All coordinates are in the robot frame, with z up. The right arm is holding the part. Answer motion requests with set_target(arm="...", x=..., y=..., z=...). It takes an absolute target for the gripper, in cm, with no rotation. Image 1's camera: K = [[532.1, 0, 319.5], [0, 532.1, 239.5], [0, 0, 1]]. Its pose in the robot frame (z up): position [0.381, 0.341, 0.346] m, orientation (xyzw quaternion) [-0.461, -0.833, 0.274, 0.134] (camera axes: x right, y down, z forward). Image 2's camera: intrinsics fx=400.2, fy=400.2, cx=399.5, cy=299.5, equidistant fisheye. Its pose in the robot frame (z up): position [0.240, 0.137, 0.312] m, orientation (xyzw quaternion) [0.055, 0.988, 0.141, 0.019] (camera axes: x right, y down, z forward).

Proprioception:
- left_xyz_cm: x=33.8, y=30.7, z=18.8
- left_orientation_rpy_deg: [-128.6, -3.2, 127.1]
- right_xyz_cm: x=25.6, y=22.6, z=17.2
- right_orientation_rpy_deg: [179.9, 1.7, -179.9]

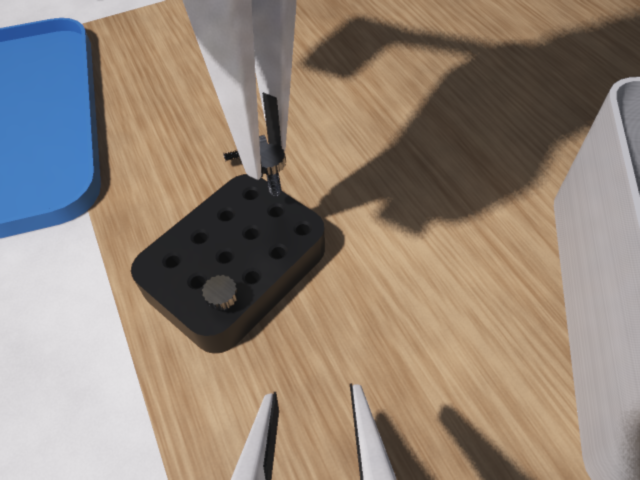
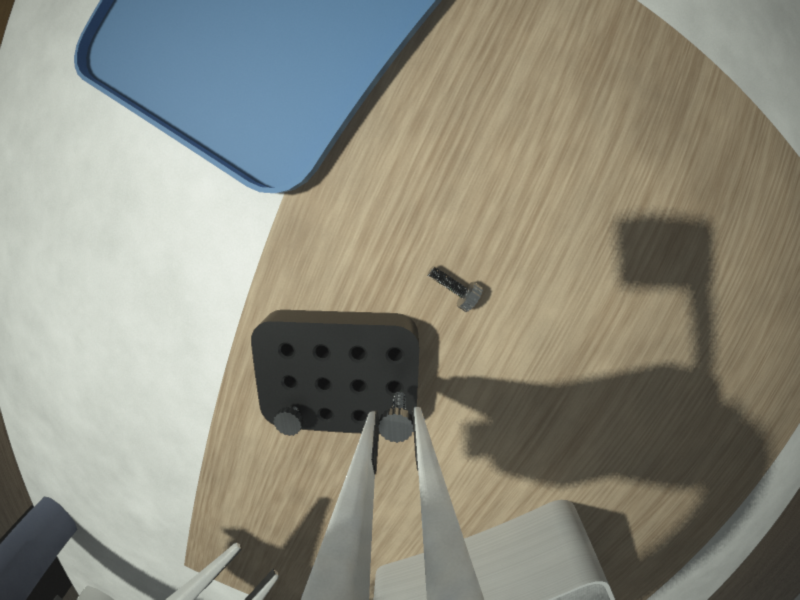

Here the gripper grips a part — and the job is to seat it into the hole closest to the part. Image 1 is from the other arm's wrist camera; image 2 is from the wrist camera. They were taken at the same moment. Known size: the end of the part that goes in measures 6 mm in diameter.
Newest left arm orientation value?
[-128.6, -3.2, 127.1]
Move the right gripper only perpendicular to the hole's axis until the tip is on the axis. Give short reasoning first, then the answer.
Now at x=25.6, y=22.6, z=17.2
Move by x=0.3, y=0.1, z=0.0
x: 25.6 + 0.3 = 25.9
y: 22.6 + 0.1 = 22.7
z: 17.2 + 0.0 = 17.2
=> set_target(arm="right", x=25.9, y=22.7, z=17.2)
